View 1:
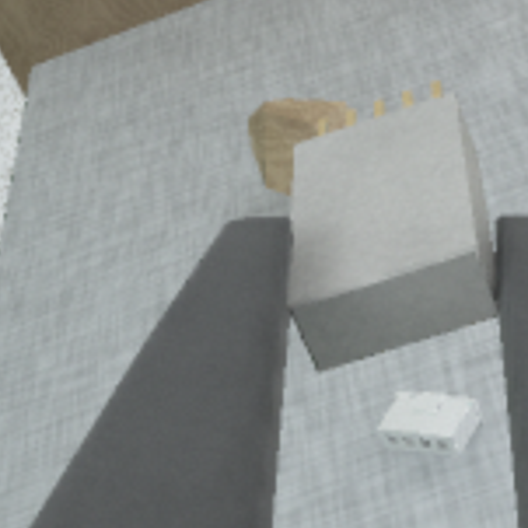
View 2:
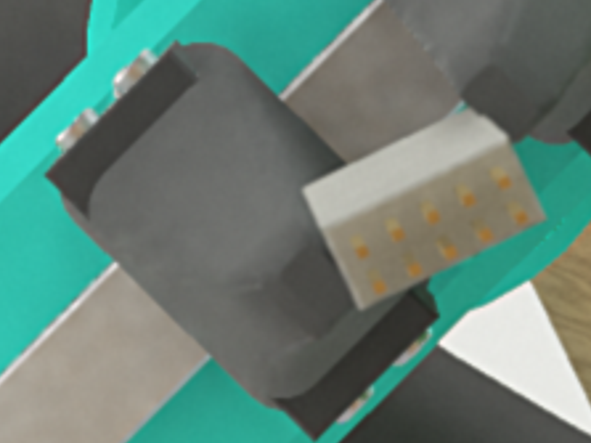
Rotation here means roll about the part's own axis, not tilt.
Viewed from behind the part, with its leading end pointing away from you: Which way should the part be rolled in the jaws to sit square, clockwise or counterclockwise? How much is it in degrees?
Clockwise, 19°
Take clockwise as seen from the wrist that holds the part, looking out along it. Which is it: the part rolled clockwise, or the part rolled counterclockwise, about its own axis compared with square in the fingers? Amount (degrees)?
Counterclockwise, 19°
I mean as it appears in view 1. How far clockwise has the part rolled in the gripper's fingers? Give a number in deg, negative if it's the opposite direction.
-19
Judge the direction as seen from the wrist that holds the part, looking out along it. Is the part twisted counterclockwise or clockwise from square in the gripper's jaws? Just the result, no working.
Counterclockwise
